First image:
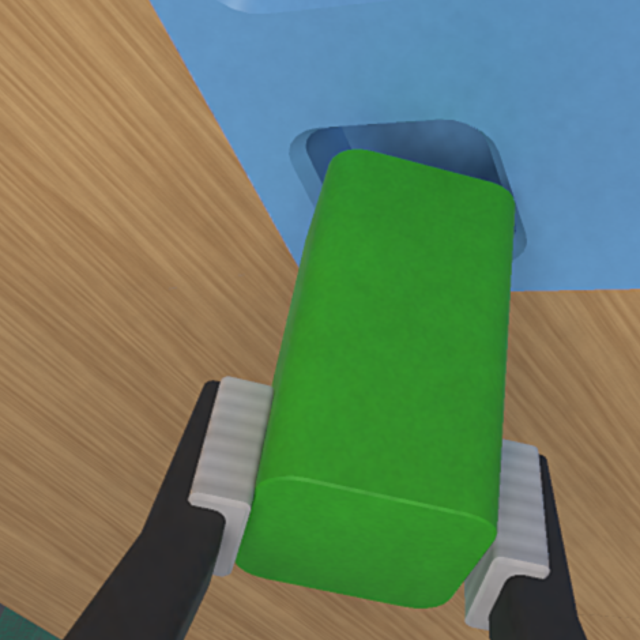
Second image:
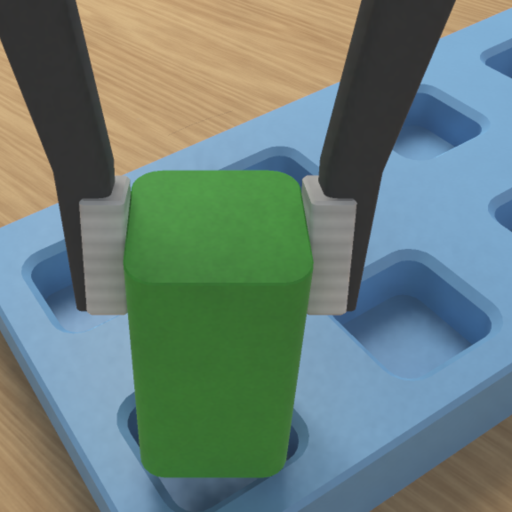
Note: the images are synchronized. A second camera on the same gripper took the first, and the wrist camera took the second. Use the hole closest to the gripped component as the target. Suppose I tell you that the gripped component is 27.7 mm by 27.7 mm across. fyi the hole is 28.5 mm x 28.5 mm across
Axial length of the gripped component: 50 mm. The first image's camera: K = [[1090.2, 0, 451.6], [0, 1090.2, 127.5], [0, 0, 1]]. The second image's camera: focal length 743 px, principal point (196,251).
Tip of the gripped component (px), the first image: (407,224)
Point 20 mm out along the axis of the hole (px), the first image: (381,306)
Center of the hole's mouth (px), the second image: (210,424)
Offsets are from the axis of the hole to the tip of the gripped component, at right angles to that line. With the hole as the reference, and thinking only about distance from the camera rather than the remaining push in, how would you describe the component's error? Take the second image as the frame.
Closer to the camera than the target
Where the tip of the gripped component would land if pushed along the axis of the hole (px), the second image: (213,428)
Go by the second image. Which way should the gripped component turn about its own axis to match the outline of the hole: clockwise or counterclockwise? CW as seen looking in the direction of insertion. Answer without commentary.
Counterclockwise
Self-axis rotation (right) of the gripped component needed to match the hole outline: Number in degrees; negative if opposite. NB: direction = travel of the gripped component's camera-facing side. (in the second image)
+31.3
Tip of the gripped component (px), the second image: (212,416)
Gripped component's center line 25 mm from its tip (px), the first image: (386,367)
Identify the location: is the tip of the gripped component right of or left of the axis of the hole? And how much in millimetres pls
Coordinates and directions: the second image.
Right, 1 mm
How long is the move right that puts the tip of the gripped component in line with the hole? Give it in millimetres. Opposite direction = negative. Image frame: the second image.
-1
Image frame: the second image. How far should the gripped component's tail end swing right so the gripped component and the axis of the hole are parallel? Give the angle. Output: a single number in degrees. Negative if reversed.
-4.9
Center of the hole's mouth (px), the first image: (409,199)
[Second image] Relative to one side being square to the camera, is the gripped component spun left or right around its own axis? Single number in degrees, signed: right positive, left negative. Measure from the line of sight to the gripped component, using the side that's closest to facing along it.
+2.0
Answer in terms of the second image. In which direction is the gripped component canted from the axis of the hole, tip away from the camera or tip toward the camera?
Toward
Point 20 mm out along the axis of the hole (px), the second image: (203,365)
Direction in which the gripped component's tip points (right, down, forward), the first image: [0.08, -0.70, 0.71]
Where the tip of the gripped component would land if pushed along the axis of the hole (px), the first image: (412,203)
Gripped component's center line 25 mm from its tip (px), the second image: (214,331)
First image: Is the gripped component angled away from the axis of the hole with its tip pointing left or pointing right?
Left
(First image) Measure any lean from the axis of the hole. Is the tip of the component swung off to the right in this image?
No.
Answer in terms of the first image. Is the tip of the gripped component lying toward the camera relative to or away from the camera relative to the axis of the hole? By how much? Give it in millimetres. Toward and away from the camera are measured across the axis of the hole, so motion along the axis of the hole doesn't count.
Away, 1 mm
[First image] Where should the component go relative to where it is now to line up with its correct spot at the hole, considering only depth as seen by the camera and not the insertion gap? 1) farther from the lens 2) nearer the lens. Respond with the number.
2
